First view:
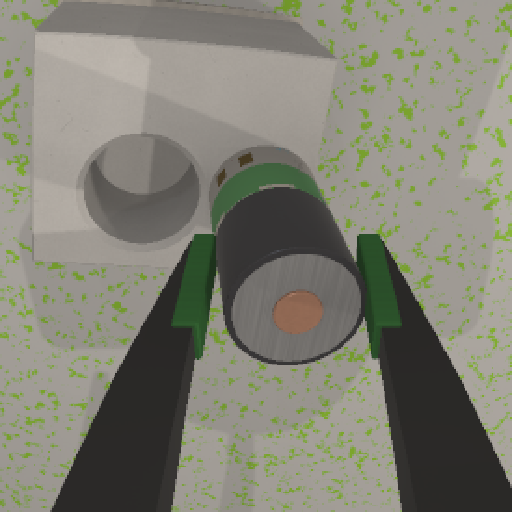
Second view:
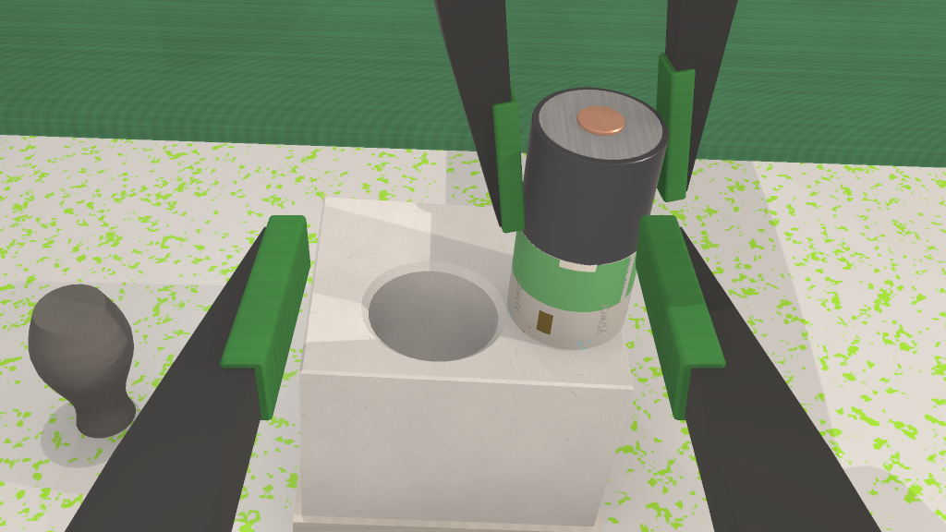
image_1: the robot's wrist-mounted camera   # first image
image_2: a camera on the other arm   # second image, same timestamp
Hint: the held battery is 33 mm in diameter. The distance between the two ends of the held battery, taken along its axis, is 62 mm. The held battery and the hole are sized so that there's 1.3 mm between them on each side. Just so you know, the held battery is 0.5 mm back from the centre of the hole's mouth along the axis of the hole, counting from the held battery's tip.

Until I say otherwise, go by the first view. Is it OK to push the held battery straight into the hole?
Not yet. Shift the held battery 36.2 mm to the left and 6.2 mm toward the viewer. Then slide it straight in.
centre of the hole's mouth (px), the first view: (141, 195)
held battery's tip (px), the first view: (262, 195)
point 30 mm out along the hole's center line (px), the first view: (139, 244)
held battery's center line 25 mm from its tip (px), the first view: (274, 234)
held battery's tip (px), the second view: (566, 307)
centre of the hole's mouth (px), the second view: (434, 308)
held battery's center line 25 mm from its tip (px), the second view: (579, 238)
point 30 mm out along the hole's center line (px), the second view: (442, 223)
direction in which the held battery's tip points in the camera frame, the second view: [-0.08, 0.75, 0.66]
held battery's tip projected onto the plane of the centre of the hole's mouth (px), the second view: (565, 308)
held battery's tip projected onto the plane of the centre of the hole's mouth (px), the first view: (262, 194)
